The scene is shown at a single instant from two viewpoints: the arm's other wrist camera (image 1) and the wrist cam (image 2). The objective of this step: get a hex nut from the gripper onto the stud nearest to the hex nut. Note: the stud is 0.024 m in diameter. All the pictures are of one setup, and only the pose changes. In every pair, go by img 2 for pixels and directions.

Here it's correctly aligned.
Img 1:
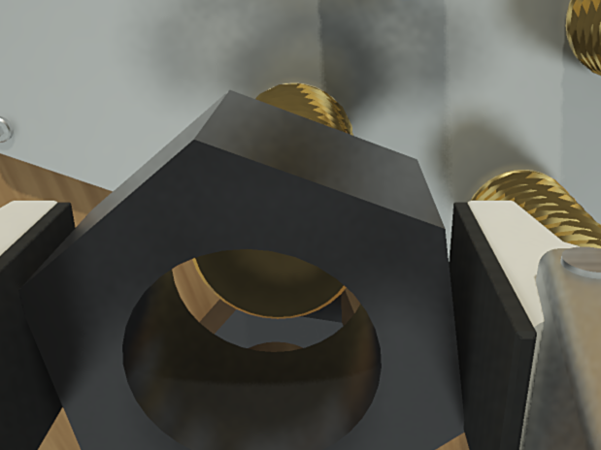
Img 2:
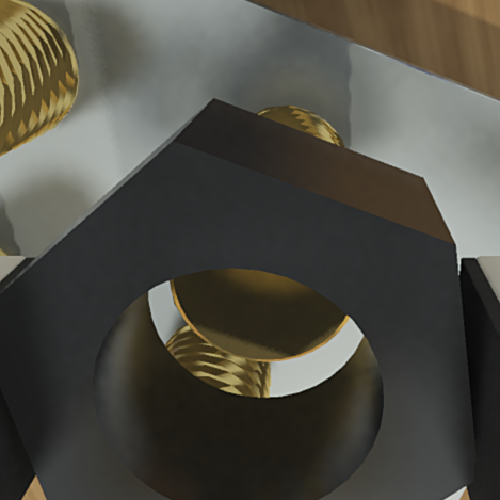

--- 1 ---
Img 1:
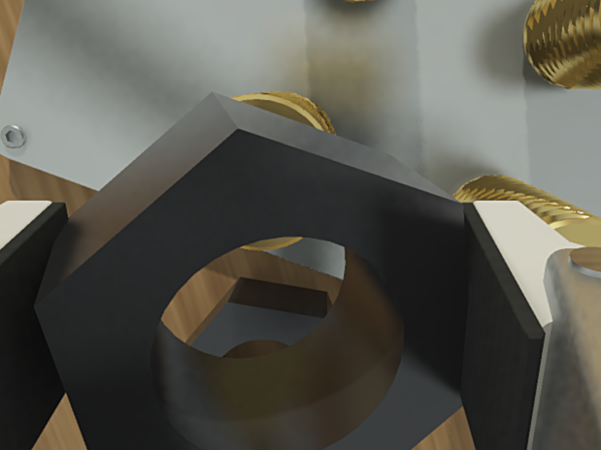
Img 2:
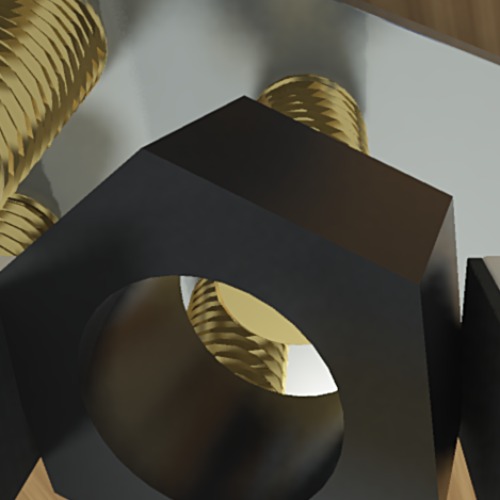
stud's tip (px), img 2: (297, 283)
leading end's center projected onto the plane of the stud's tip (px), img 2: (289, 221)
